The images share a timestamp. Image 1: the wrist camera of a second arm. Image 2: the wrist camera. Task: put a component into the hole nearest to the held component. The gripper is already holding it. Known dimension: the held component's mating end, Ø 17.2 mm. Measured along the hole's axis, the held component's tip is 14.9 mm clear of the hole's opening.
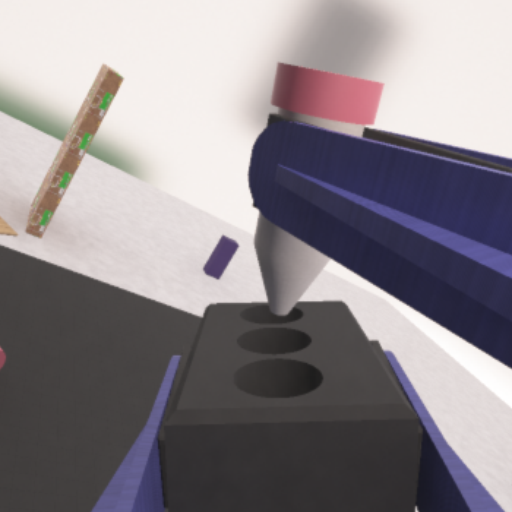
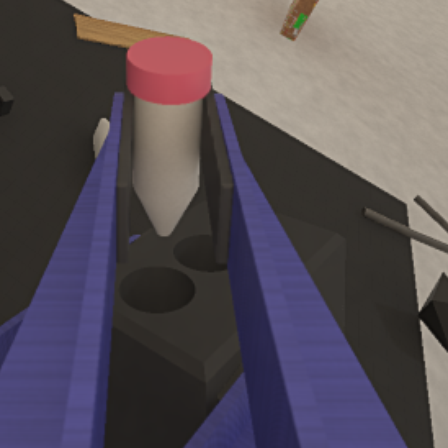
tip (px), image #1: (279, 310)
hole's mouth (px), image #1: (277, 376)
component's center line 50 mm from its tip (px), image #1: (328, 83)
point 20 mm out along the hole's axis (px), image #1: (276, 291)
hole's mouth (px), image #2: (157, 288)
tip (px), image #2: (164, 230)
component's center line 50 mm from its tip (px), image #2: (169, 61)
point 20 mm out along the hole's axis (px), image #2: (157, 213)
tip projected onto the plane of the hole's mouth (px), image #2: (163, 285)
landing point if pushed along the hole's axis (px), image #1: (279, 372)
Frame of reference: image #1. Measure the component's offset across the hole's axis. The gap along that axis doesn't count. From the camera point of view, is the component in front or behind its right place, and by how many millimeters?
Behind, 2.1 mm
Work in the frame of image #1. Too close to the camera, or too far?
Too far.
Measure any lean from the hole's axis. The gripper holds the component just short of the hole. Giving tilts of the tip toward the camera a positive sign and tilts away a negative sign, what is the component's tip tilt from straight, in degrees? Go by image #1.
-11.2°
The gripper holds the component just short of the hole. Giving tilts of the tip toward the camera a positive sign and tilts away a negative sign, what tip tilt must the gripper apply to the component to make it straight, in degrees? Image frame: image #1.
+11.2°
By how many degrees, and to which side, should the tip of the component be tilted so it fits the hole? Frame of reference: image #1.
11.5° to the right
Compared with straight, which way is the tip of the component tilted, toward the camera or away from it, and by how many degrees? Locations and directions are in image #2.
Away from the camera, 15.9°
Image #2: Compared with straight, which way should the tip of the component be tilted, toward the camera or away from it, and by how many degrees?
Toward the camera, 15.9°
